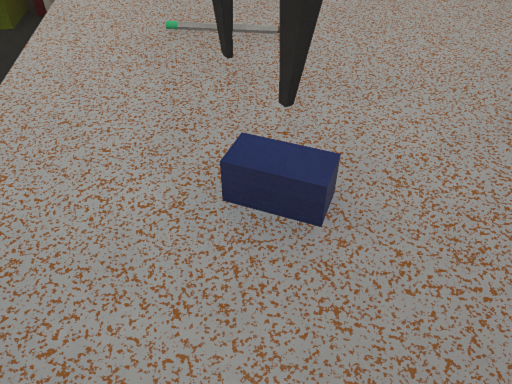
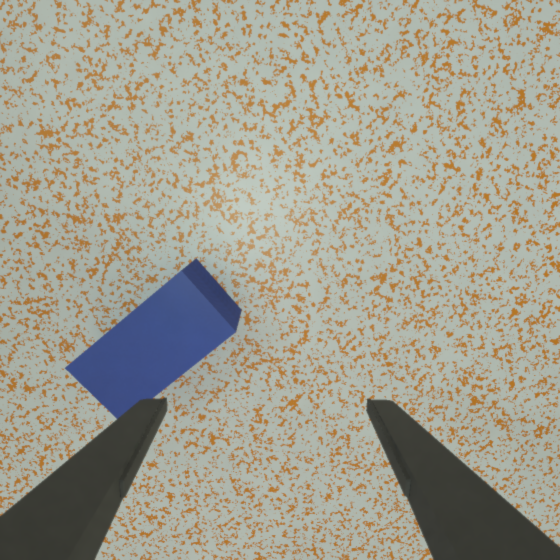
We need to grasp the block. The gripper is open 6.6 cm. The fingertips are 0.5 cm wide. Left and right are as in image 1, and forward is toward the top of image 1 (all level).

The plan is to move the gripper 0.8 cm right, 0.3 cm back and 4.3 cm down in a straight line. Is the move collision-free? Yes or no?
No
